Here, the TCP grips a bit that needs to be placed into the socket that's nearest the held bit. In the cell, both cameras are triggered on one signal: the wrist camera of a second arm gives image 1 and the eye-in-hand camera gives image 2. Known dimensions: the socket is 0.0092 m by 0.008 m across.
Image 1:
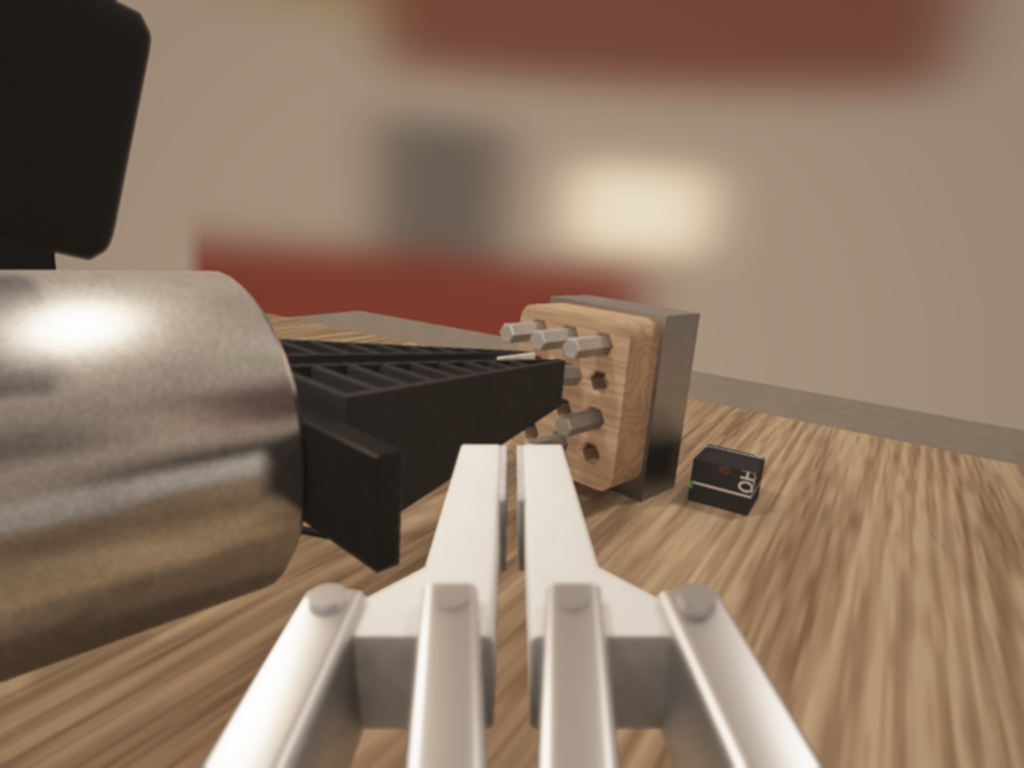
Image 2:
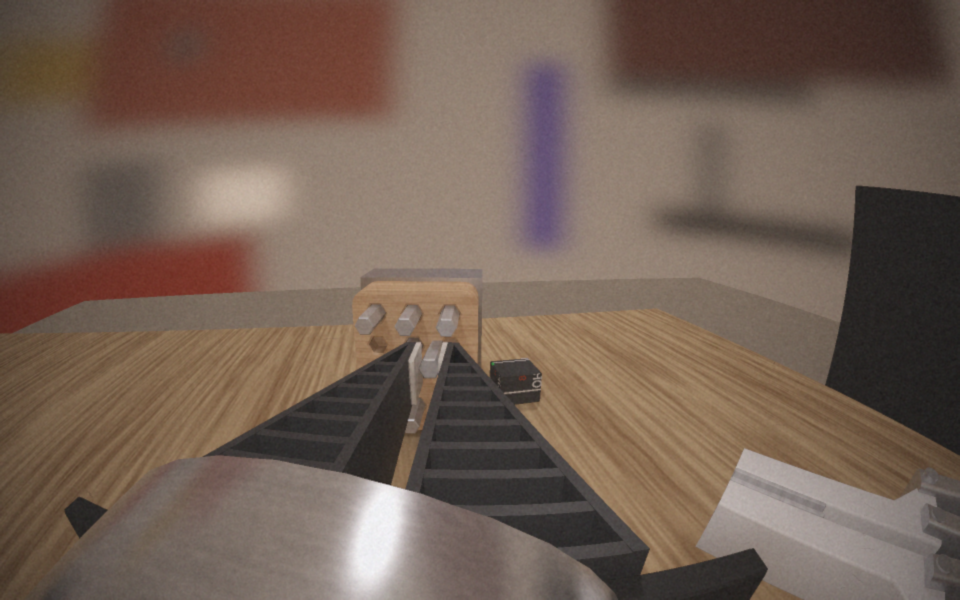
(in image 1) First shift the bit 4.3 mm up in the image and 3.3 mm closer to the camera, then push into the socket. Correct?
No. That move goes the wrong way. Tilt the bit's rear end 5.6 degrees down in the image and 2.1 degrees farther from the camera, pivoting on its tip. Shift the bit 4.3 mm down in the image and 3.3 mm closer to the camera. Then guide it straight in.
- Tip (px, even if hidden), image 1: [574, 375]
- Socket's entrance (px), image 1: [597, 382]
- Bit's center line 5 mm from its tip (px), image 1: [567, 375]
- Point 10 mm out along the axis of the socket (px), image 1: [582, 385]
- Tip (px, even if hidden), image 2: [437, 348]
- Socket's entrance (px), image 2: [450, 347]
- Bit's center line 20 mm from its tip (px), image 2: [432, 361]
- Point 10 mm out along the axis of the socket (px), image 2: [448, 355]
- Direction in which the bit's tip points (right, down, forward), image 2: [0.00, -0.13, 0.99]
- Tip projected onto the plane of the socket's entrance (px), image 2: [439, 341]
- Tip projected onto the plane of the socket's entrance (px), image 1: [589, 372]
